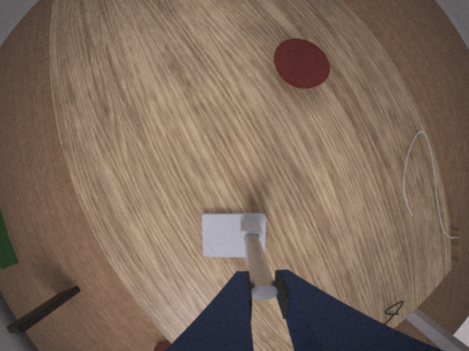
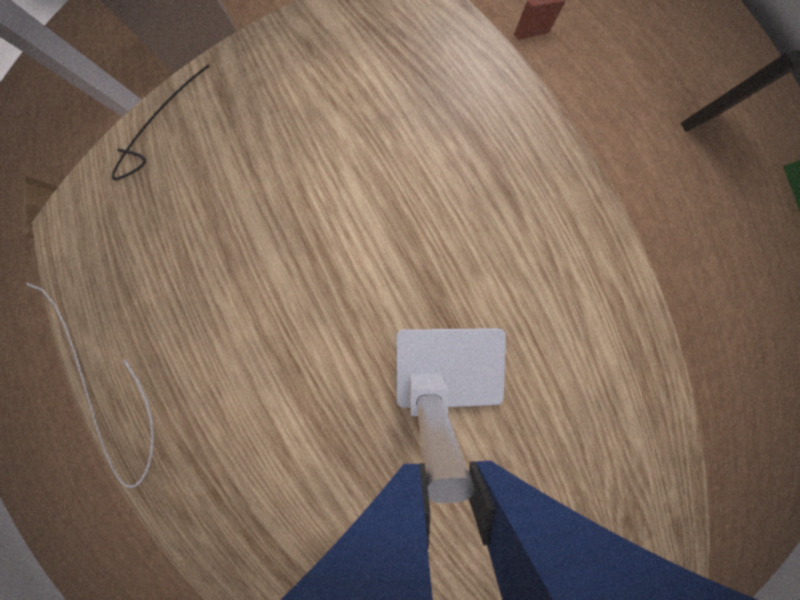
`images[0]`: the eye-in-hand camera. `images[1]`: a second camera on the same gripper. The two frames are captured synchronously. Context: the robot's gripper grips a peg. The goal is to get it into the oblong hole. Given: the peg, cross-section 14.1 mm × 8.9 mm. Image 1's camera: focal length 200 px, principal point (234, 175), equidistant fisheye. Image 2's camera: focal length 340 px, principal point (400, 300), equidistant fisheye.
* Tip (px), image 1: (251, 238)
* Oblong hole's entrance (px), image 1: (251, 238)
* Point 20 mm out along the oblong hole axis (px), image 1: (253, 245)
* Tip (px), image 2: (429, 402)
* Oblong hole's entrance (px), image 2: (429, 402)
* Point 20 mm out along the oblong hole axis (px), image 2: (432, 414)
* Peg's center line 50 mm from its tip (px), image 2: (437, 437)
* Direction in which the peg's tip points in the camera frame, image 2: [0.02, 0.01, 1.00]
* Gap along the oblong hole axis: 0.000 m
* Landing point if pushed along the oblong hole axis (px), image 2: (429, 402)
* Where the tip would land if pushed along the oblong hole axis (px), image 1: (251, 238)

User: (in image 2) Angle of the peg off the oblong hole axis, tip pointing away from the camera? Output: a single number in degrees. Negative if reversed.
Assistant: 0

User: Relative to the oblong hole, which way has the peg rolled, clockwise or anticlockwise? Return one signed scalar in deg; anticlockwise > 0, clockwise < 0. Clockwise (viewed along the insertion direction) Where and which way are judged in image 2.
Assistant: 0
